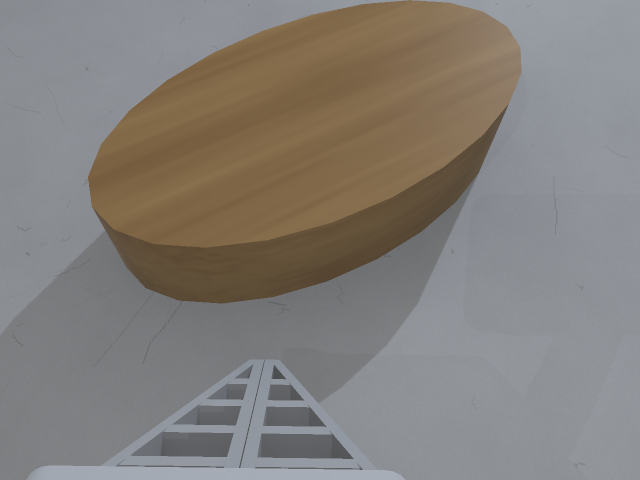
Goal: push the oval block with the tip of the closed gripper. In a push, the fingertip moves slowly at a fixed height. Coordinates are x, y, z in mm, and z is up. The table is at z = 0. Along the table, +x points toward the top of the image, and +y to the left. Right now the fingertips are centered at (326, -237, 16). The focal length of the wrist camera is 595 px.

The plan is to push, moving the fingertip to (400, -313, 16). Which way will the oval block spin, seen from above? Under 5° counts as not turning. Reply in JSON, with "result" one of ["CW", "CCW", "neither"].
{"result": "neither"}

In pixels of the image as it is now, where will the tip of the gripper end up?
(525, 132)

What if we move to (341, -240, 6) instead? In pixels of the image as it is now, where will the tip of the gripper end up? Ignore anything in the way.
(281, 326)

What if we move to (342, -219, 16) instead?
(196, 307)

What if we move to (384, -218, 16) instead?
(205, 171)
